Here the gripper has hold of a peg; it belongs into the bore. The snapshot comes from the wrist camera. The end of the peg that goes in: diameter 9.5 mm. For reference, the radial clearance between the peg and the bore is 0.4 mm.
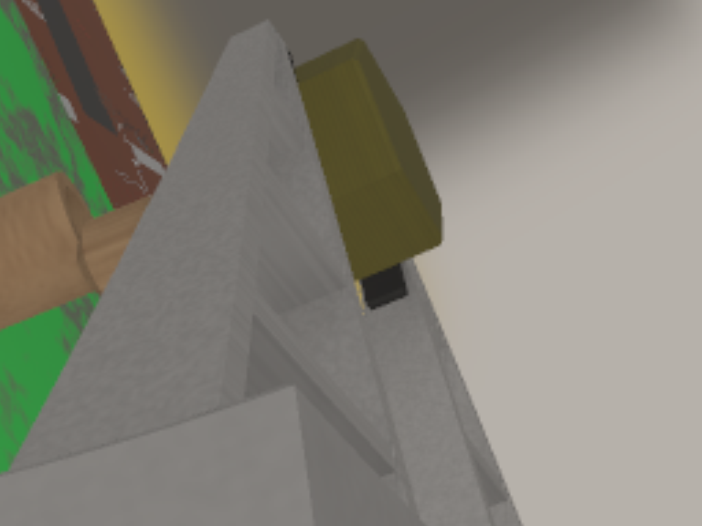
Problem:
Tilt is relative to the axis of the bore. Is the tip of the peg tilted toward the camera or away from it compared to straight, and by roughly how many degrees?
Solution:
Away from the camera, 12.4°

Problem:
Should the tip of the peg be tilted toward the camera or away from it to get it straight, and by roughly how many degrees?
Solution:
Toward the camera, 12.4°

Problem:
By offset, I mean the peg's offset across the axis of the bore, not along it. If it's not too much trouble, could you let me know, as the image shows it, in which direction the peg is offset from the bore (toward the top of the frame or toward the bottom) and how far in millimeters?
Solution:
Toward the bottom of the frame, 4.3 mm

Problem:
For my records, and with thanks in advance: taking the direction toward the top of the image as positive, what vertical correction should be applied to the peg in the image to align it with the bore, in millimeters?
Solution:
+4.3 mm

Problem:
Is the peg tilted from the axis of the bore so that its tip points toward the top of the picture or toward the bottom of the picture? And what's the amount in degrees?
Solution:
Up, 2.1°

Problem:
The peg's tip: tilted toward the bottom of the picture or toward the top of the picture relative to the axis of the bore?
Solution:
Up

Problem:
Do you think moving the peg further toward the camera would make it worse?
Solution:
Yes

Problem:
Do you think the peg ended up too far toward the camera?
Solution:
Yes

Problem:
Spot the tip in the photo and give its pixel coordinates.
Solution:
(91, 267)

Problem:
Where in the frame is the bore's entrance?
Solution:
(85, 227)

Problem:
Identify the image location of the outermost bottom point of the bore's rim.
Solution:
(103, 267)

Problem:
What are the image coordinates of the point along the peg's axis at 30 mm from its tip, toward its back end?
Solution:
(356, 157)

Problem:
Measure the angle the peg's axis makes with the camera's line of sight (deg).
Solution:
66.4°

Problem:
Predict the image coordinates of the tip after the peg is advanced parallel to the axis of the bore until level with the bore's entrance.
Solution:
(85, 269)

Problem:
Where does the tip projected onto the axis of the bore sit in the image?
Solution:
(91, 224)
